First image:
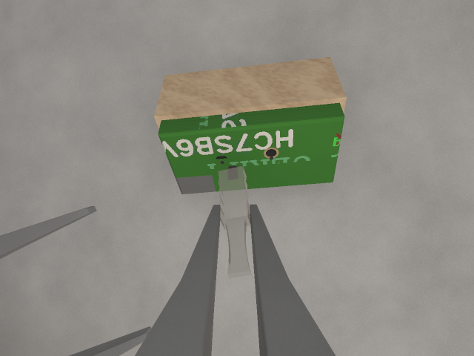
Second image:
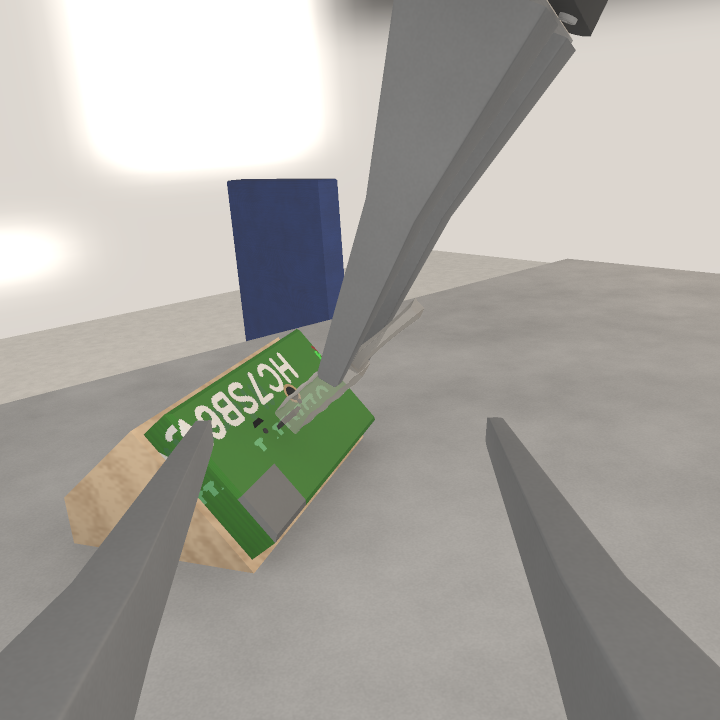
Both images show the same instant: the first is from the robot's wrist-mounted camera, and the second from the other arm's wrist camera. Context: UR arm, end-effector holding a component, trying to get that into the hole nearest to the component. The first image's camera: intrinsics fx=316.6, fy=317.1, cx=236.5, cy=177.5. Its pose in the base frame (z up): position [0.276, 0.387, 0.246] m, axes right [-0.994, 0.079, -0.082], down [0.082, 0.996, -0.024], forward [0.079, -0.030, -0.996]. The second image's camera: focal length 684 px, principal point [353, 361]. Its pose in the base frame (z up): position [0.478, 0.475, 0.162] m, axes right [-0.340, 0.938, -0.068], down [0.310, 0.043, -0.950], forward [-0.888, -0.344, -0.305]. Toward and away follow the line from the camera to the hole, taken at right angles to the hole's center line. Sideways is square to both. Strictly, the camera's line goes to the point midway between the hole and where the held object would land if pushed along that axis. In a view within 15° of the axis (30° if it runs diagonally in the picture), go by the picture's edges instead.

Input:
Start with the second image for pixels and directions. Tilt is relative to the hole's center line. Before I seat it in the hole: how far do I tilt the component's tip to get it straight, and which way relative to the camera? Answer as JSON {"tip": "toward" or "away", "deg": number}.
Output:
{"tip": "away", "deg": 3.0}
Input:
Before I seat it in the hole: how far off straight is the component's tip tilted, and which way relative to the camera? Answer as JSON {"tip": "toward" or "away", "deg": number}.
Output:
{"tip": "toward", "deg": 3.0}
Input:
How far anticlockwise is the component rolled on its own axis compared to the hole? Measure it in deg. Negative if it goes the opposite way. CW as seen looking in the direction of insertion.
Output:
6.7
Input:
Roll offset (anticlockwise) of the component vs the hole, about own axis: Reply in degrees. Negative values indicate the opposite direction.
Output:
6.7
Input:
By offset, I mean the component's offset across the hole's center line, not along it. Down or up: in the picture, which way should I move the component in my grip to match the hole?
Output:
up
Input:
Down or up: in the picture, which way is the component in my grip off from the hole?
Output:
down
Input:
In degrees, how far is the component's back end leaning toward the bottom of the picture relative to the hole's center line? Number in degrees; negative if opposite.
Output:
0.0
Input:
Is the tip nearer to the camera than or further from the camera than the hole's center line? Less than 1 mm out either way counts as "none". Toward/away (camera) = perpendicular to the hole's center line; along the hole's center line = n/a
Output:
further
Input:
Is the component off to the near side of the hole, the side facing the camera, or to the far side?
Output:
far
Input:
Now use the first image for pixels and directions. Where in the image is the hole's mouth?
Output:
[221, 157]
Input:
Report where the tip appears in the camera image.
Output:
[231, 166]
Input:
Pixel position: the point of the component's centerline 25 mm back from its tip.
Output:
[234, 203]
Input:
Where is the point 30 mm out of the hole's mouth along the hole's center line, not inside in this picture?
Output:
[219, 202]
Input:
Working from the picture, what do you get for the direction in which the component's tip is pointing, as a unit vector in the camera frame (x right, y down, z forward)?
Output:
[-0.06, -0.75, 0.66]
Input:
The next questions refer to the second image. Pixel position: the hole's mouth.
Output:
[257, 422]
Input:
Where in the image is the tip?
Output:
[279, 424]
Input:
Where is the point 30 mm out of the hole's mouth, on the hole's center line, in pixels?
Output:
[317, 369]
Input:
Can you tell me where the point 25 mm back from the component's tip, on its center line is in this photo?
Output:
[331, 381]
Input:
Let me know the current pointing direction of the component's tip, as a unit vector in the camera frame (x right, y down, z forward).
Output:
[-0.69, 0.59, 0.41]
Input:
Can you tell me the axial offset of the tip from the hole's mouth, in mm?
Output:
2.3
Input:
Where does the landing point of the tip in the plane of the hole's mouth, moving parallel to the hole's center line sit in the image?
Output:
[275, 428]
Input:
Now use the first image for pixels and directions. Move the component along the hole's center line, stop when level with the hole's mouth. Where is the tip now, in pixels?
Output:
[231, 163]
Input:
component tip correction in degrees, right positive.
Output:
3.0
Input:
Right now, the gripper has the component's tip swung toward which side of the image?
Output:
Left
